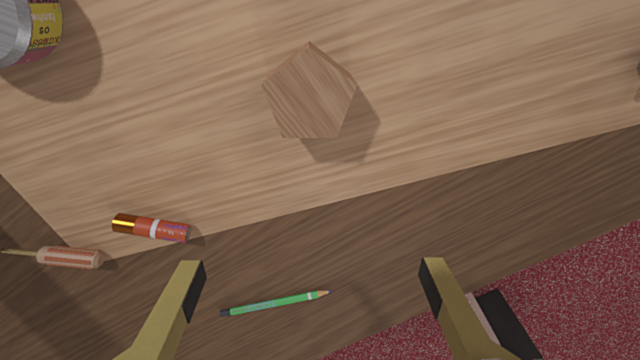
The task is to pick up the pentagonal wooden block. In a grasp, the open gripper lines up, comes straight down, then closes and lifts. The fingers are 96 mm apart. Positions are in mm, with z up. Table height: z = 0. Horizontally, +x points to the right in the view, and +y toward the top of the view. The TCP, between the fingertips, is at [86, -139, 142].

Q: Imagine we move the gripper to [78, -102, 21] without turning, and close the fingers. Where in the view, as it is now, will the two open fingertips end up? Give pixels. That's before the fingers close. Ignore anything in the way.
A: [234, 107] and [365, 107]

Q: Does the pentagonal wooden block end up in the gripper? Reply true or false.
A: true

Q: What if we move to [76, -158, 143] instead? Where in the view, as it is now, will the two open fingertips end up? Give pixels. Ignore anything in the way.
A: [190, 299] and [392, 296]

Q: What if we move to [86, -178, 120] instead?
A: [229, 288] and [396, 286]

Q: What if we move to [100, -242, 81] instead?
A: [271, 303] and [392, 301]

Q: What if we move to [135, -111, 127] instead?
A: [314, 196] and [527, 194]

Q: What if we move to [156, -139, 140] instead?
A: [360, 263] and [568, 260]

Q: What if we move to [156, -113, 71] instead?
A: [347, 147] and [502, 147]

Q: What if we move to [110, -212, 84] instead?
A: [280, 280] and [410, 278]
